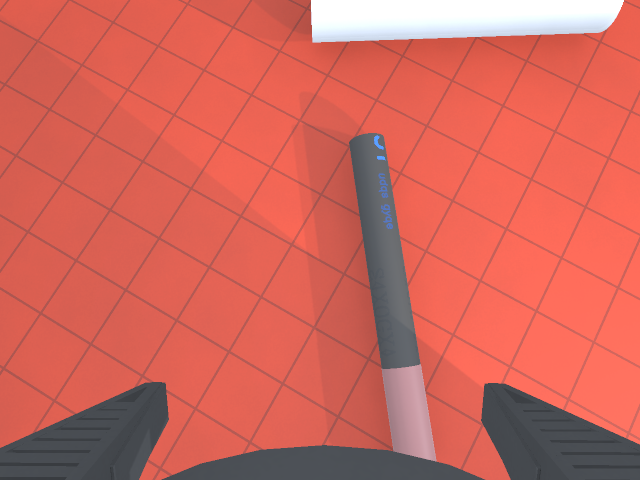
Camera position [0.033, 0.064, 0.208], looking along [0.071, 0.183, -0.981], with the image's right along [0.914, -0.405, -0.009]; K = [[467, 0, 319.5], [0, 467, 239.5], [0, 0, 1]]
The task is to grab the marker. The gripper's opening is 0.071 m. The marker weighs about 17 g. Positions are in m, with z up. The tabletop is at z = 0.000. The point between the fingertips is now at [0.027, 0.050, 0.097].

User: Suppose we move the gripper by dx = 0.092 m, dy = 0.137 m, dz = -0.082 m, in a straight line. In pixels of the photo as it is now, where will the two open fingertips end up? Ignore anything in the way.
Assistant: [310, 10] and [463, 9]

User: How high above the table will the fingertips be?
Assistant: 0.016 m

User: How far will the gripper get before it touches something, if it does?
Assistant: About 0.169 m

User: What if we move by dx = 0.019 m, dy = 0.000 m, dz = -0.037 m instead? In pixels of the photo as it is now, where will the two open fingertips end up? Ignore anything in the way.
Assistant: [265, 357] and [498, 358]

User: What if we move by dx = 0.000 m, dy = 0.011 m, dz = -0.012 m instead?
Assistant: [166, 354] and [445, 354]
